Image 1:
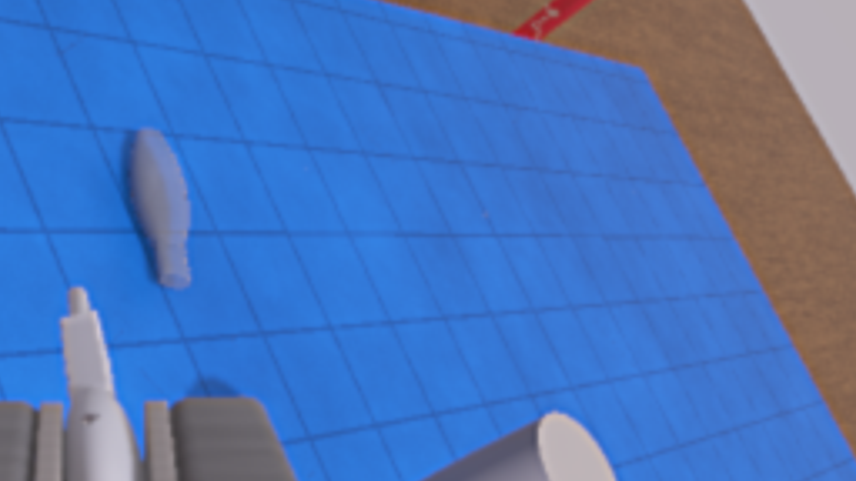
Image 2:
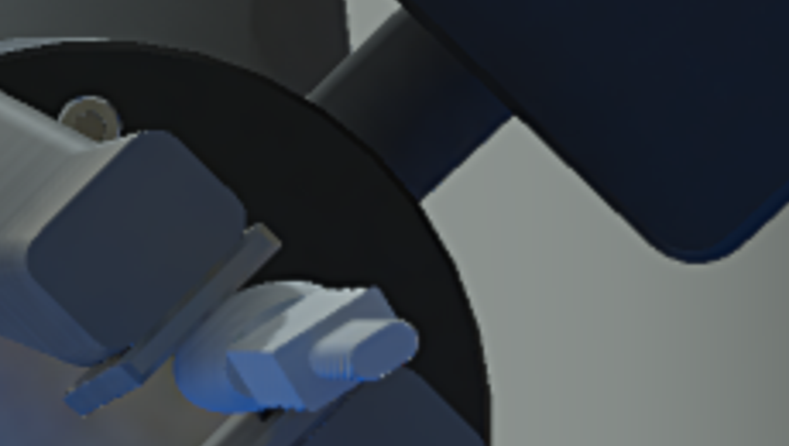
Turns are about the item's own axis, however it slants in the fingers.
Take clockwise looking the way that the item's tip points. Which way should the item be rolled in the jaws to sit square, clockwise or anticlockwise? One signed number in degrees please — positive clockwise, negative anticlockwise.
13

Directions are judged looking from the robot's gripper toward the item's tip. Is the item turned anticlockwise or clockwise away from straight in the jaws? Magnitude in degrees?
Anticlockwise, 13 degrees

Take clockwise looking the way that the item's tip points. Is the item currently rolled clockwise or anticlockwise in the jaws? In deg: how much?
Anticlockwise, 13 degrees
